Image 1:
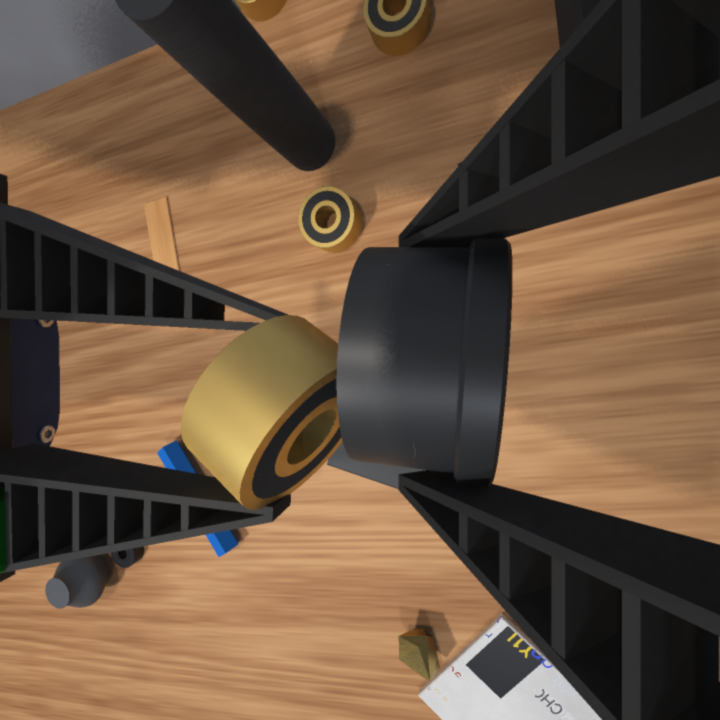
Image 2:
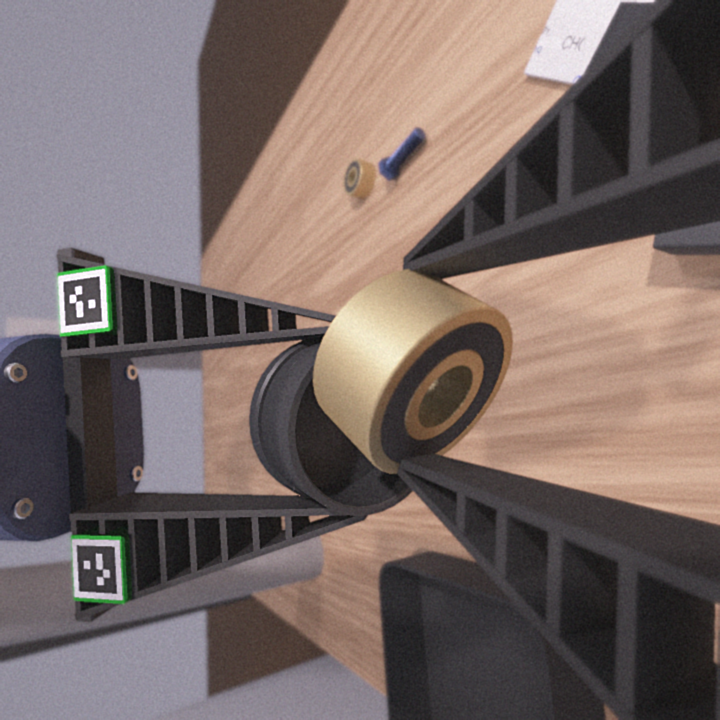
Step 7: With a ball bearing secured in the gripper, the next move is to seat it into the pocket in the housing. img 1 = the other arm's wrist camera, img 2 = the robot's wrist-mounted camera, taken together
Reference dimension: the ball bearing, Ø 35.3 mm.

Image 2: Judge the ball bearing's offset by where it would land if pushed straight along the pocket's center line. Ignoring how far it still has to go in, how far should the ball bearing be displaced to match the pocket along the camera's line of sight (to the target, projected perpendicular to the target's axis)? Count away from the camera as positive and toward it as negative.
+4.1 mm
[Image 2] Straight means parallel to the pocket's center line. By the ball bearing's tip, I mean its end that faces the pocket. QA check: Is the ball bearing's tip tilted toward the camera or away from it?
The tip is tilted 16° toward the camera.
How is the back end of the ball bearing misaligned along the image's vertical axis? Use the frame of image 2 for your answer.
Tilted down
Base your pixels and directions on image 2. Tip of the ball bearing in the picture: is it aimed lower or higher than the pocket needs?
higher
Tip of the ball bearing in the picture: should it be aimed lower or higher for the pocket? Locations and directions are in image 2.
lower
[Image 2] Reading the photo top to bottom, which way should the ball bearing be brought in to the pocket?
Toward the bottom
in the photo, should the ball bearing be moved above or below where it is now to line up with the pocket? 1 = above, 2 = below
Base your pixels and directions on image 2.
2
